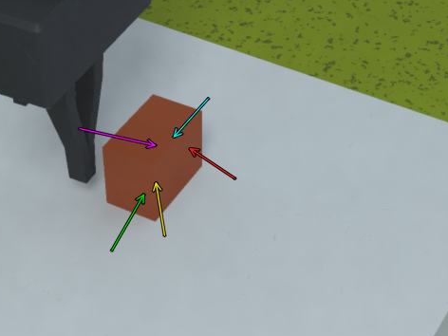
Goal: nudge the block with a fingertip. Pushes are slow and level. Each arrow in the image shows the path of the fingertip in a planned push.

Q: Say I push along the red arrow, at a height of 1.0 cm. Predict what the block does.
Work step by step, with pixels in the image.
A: The push goes from (235, 178) to (190, 148).
In the image, it goes mostly left.
The center of mass is at (154, 156). Projected to the push's height, it's at (154, 173).
The push's line passes above the center of mass.
Pushing left, above the center of mass, turns it counterclockwise.
Answer: It slides, and turns counterclockwise by about 25° (seen from above).
